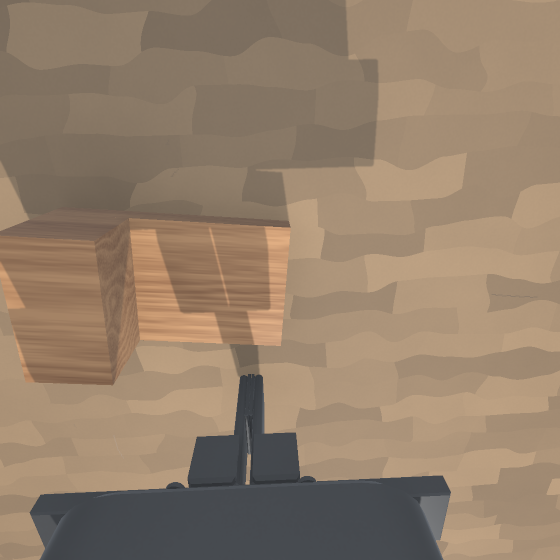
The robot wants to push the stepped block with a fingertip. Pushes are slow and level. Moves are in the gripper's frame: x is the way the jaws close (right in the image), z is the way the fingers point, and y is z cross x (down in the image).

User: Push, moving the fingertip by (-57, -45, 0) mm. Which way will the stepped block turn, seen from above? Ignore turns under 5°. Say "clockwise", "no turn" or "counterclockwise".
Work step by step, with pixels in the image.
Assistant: The push goes from (252, 392) to (86, 298).
In the image, it goes mostly left.
The center of mass is at (134, 287). Projected to the push's height, it's at (141, 279).
The push's line passes below the center of mass.
Pushing left, below the center of mass, turns it clockwise.
Answer: clockwise

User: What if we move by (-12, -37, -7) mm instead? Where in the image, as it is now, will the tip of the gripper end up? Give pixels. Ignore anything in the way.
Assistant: (212, 322)

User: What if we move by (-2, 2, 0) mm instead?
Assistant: (249, 396)
